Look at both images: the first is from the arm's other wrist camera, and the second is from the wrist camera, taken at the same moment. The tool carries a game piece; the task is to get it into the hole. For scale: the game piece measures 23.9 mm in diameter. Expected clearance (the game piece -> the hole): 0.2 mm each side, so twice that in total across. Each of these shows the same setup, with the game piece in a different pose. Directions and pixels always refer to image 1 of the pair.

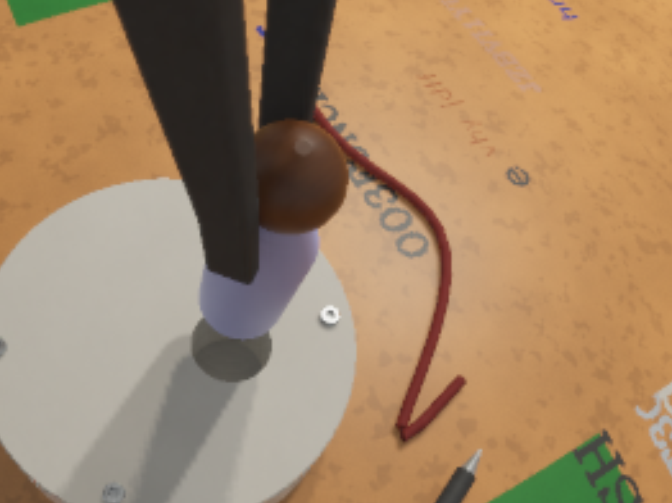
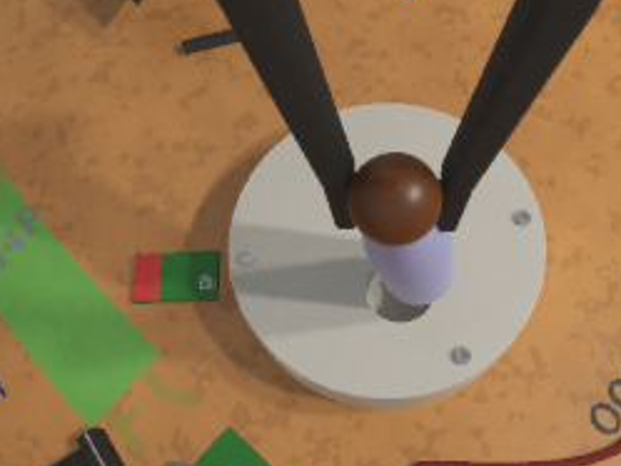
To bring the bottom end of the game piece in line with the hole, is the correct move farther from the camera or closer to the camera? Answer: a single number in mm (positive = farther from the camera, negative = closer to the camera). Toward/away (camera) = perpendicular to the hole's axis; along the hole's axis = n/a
-6
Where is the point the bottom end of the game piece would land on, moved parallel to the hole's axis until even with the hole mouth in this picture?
(236, 327)

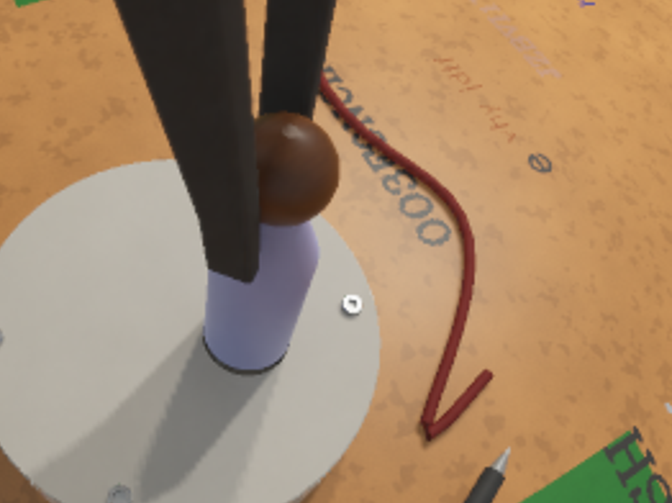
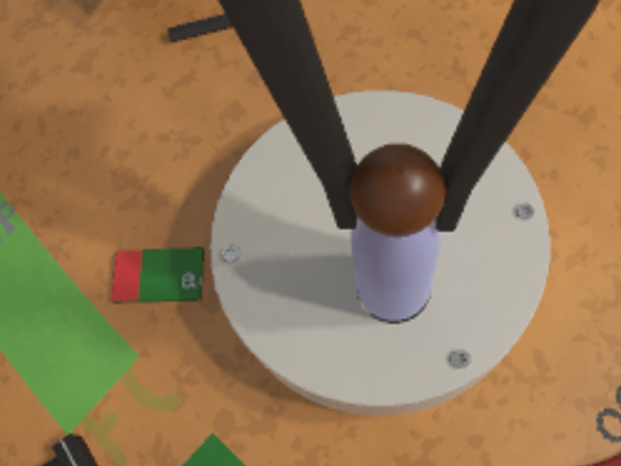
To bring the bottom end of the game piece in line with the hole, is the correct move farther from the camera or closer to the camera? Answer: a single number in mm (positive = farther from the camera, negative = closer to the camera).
0
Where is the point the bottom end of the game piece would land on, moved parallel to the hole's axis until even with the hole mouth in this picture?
(246, 334)

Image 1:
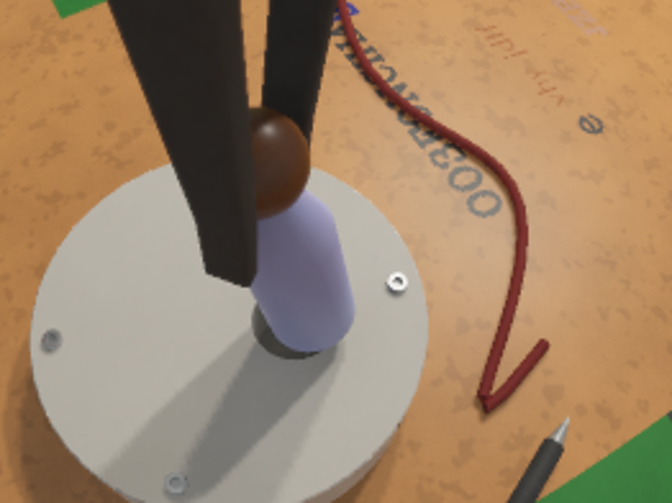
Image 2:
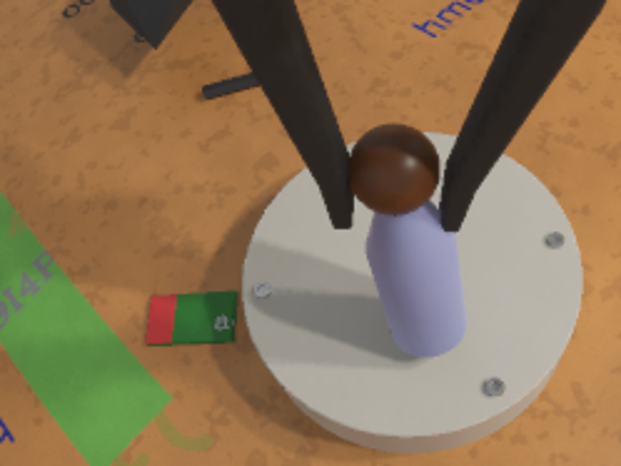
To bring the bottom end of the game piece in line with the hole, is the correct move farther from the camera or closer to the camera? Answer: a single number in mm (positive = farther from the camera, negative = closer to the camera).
1
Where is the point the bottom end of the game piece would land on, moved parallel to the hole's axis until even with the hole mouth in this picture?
(311, 321)

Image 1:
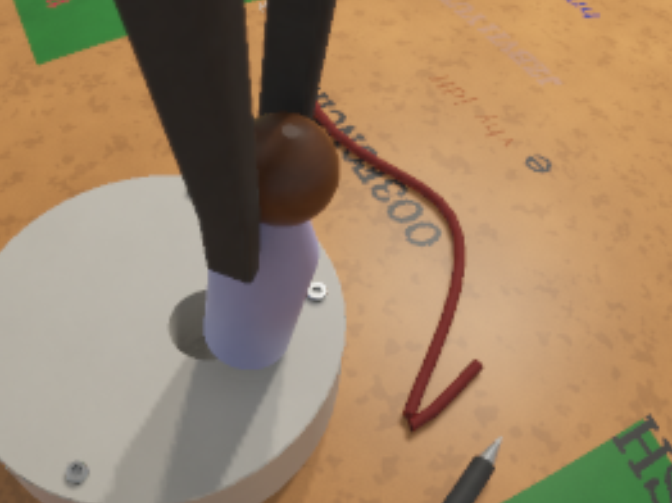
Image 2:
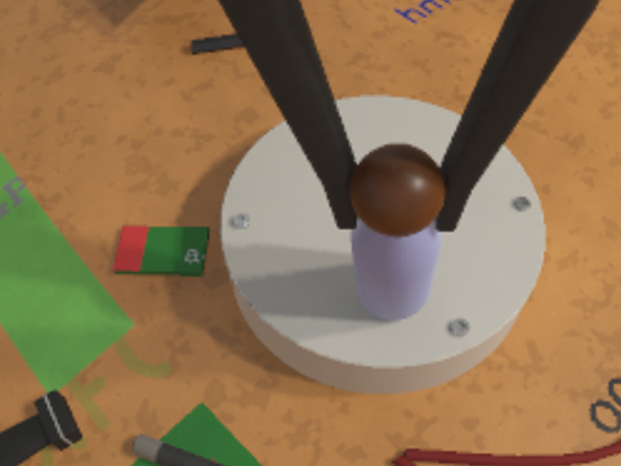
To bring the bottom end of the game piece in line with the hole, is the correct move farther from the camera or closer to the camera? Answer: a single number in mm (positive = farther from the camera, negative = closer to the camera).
7
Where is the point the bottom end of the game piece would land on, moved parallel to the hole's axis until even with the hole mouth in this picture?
(248, 340)

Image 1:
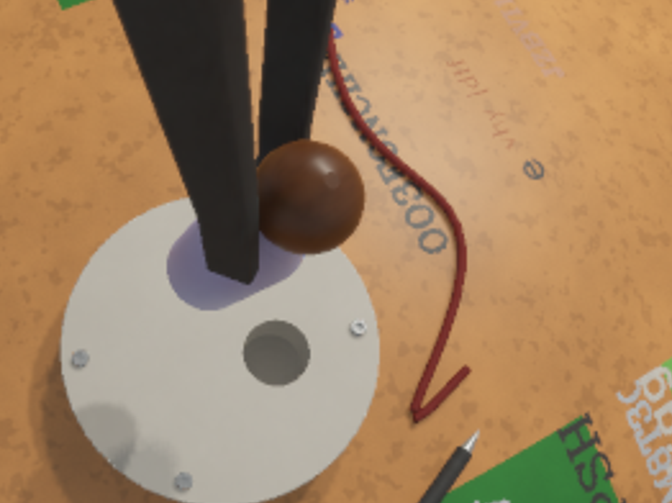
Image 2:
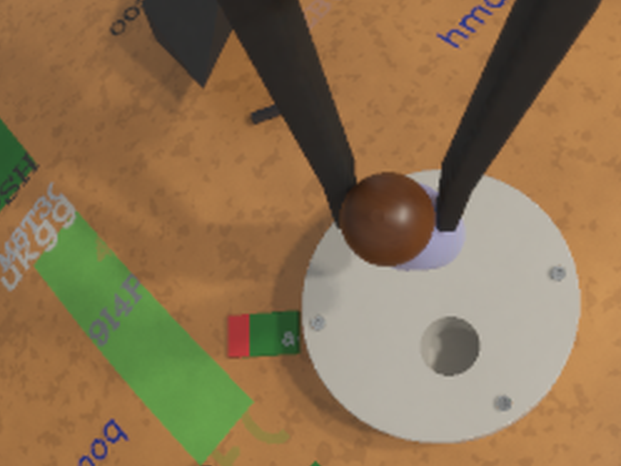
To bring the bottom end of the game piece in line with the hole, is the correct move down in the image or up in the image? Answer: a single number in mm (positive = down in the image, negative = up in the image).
11
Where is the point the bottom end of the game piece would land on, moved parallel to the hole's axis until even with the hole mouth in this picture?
(206, 320)

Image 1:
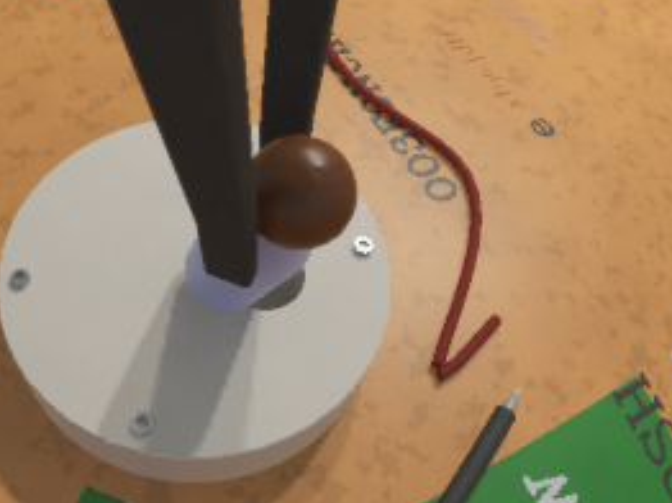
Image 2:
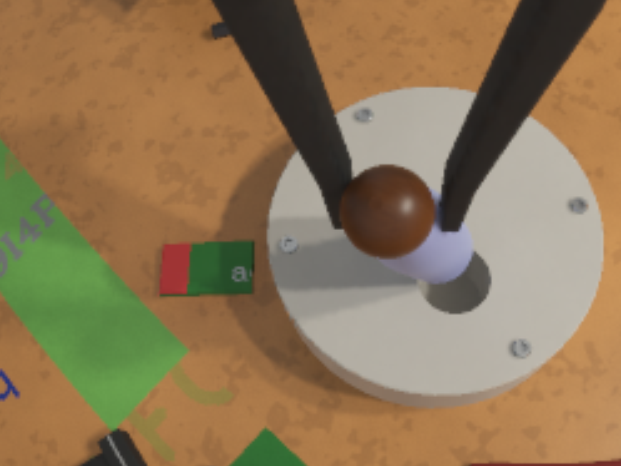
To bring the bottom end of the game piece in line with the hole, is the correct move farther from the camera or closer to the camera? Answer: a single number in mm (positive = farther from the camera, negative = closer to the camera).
3
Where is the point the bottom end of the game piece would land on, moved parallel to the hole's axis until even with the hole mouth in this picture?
(225, 278)
